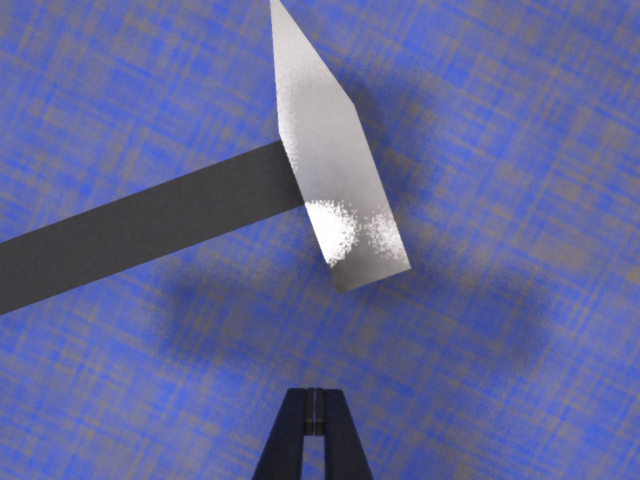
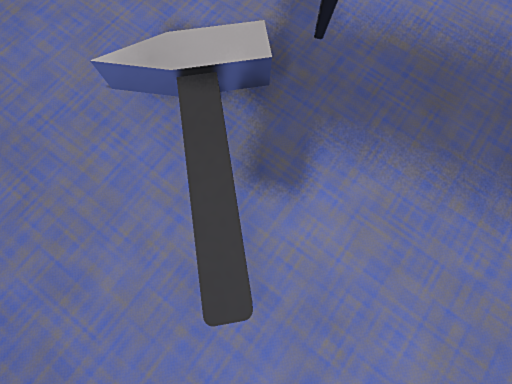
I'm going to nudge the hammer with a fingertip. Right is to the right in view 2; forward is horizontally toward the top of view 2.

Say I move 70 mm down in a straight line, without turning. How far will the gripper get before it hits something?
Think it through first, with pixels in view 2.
Path of the gripper's tip: (320, 27) to (297, 106)
Height above the table: 63 mm to -7 mm
After 64 mm, a finger hits the table at (296, 101).
Answer: About 64 mm
